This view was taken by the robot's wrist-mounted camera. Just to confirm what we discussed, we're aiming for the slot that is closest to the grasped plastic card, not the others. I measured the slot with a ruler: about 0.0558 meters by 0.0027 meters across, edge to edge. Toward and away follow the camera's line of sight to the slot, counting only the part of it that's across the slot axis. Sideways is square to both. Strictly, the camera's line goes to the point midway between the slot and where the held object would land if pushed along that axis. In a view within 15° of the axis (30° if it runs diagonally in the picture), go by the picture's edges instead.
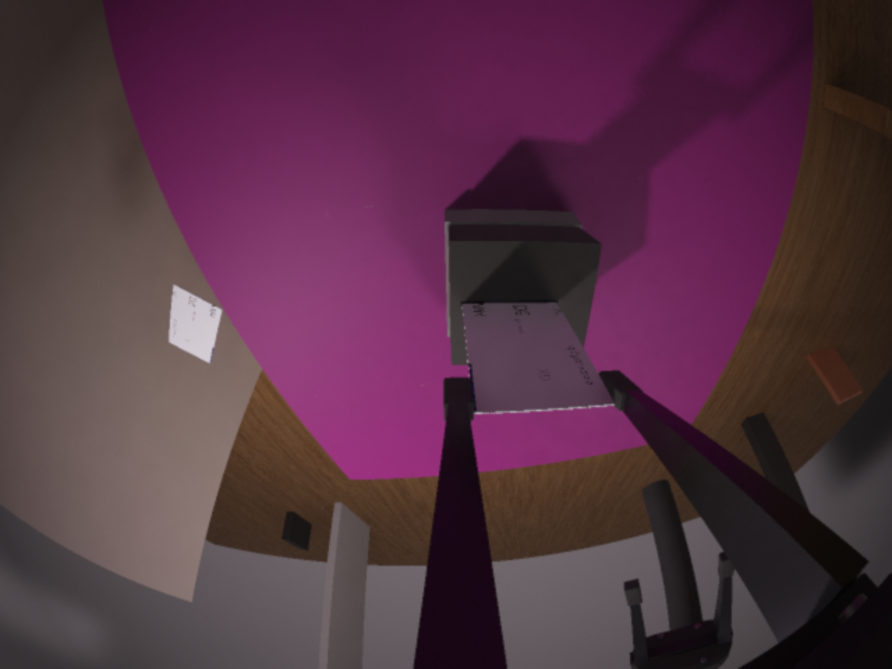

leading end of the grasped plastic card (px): (510, 303)
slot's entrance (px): (511, 303)
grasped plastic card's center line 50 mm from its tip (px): (528, 353)
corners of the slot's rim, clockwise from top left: (461, 302), (559, 300), (558, 305), (461, 306)
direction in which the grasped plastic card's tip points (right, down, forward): [-0.02, -0.53, 0.85]
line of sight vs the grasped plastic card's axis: 28.0 degrees
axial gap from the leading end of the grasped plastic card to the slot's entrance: 0 mm
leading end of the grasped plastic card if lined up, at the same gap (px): (511, 303)
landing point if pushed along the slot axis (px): (510, 303)
